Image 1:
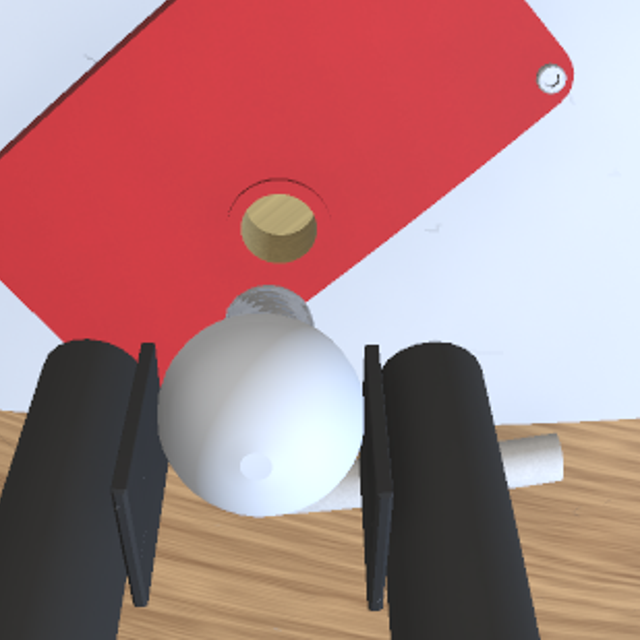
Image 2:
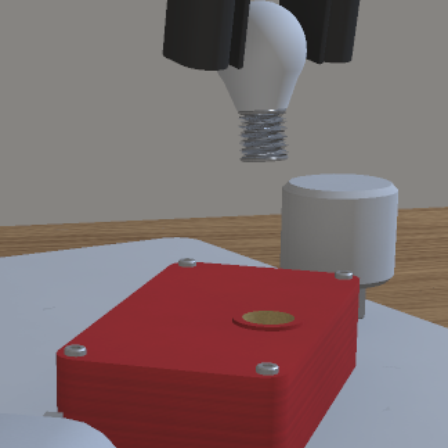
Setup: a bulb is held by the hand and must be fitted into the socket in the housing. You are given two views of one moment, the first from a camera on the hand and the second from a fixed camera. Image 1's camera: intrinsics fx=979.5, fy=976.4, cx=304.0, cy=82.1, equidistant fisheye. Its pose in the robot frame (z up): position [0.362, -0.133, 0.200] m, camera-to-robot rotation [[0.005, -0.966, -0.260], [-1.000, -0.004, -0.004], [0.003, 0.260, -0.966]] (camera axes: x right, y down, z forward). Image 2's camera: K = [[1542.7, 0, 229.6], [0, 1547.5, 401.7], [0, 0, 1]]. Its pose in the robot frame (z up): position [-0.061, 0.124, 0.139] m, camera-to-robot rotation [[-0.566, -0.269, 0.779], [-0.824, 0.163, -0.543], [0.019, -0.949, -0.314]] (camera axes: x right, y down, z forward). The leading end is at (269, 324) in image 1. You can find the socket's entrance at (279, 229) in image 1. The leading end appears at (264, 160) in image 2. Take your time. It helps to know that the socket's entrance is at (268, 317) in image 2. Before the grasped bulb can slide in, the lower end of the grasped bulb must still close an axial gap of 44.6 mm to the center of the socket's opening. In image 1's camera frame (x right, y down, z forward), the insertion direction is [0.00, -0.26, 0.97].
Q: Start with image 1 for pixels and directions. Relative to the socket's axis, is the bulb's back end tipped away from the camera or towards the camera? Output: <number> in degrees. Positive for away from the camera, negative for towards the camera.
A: -7
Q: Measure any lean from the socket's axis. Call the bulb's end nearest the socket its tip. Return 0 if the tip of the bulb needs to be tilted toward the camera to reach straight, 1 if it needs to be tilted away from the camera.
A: 0
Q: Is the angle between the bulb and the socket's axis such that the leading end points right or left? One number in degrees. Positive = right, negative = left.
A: 1
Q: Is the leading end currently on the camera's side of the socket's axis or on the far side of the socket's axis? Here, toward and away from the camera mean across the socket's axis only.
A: Camera's side
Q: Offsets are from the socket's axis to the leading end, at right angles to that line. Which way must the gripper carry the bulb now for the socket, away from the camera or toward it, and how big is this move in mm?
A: Away from the camera, 3 mm.
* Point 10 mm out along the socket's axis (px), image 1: (277, 250)
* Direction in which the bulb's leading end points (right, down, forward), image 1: [0.00, -0.15, 0.99]
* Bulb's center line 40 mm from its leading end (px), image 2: (257, 12)
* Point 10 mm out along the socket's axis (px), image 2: (269, 283)
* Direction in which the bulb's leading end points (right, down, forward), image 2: [0.05, 0.97, 0.22]
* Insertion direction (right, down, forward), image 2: [-0.02, 0.95, 0.31]
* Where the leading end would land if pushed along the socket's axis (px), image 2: (260, 315)
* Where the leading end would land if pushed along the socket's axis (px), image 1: (276, 213)
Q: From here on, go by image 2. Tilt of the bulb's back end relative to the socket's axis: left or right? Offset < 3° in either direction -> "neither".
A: Left
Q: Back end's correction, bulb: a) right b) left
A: a
